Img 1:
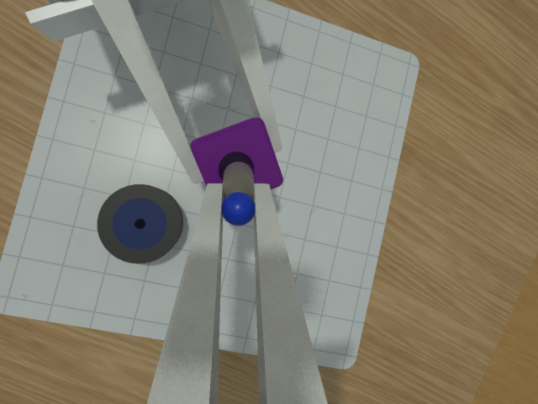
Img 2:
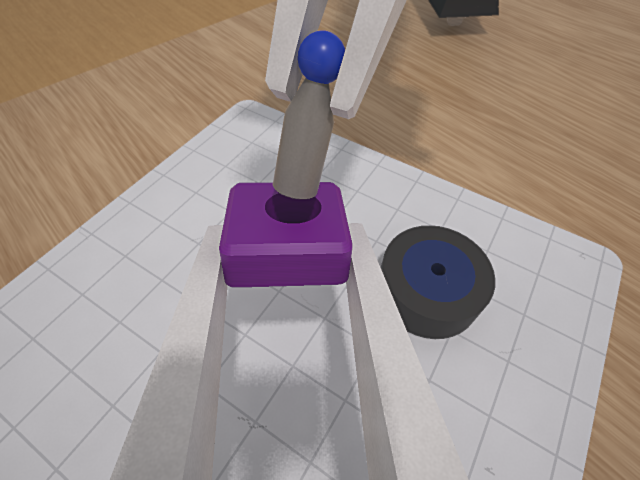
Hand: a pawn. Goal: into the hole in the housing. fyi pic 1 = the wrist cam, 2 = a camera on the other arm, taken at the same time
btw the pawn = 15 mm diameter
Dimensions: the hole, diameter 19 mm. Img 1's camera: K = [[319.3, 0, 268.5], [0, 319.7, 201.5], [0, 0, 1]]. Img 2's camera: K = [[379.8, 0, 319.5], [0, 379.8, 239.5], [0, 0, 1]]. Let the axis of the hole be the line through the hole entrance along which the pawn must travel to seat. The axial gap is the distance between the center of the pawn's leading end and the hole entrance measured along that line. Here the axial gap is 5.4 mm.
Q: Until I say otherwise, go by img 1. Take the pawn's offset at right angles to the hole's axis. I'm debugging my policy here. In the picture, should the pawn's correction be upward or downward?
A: Upward
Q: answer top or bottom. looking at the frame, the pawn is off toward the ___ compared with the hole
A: bottom
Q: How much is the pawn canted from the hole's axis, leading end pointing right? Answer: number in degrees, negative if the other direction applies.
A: 8
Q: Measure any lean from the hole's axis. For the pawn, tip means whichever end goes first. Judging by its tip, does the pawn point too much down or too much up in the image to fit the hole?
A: up
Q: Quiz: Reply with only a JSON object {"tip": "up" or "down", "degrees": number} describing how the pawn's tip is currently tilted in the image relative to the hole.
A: {"tip": "up", "degrees": 10}
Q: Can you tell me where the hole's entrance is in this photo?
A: (236, 169)
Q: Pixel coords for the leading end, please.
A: (238, 175)
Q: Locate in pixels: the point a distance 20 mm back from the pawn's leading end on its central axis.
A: (238, 190)
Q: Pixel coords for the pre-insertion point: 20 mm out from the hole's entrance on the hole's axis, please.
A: (242, 175)
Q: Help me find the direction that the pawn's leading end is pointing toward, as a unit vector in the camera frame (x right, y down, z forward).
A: [-0.09, -0.40, 0.91]
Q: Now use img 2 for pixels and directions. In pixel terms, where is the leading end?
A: (294, 189)
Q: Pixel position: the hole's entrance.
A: (293, 206)
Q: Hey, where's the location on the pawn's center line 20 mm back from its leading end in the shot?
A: (307, 130)
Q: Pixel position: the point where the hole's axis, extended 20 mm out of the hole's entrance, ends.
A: (293, 151)
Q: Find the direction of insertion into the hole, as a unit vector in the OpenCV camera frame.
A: [-0.04, 0.77, 0.64]
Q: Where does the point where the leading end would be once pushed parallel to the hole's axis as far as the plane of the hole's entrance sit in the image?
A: (294, 202)
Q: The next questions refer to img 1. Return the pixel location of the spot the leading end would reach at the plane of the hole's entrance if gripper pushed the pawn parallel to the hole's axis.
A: (237, 174)
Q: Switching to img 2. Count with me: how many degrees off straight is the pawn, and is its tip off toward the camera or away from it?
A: 7 degrees, toward the camera.
